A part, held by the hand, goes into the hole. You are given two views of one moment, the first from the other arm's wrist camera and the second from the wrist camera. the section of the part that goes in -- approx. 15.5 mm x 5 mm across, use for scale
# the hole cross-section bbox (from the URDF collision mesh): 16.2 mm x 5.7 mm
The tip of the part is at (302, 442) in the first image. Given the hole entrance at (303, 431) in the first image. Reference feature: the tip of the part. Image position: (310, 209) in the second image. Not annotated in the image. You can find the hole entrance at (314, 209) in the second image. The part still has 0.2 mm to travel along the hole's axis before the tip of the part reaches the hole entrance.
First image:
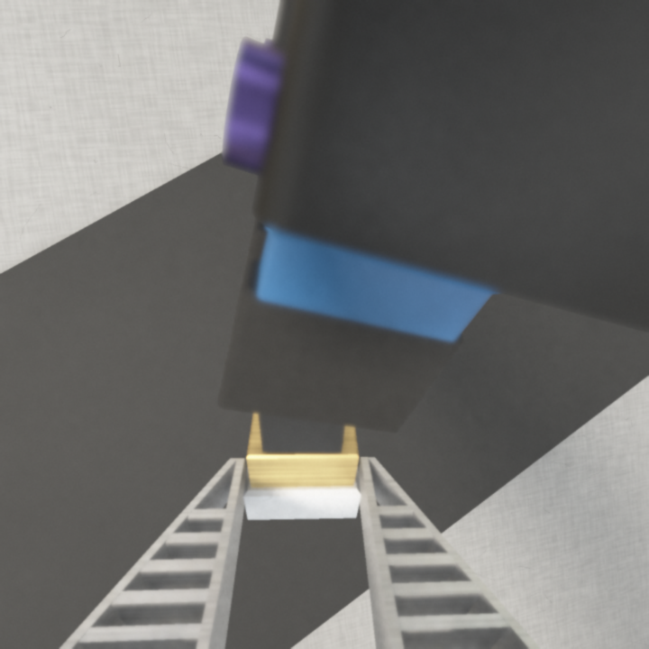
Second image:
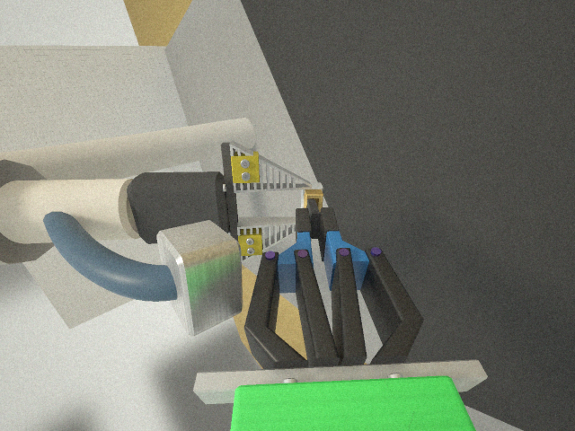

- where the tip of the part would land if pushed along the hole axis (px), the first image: (302, 442)
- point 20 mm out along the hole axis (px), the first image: (304, 361)
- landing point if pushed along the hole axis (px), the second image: (310, 209)
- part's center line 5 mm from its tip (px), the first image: (302, 427)

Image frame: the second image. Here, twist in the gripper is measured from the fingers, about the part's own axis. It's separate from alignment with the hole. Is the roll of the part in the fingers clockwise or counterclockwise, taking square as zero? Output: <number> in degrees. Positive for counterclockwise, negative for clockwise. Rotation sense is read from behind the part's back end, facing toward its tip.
-3
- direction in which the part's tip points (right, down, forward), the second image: [-0.04, -0.44, 0.90]

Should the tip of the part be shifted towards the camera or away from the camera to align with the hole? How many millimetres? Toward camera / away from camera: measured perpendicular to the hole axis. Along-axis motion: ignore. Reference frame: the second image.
1.0 mm away

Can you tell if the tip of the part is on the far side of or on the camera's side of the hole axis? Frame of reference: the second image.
camera's side
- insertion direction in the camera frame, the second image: [-0.04, -0.44, 0.90]

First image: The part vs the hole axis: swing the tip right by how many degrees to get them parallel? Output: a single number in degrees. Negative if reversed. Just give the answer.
0
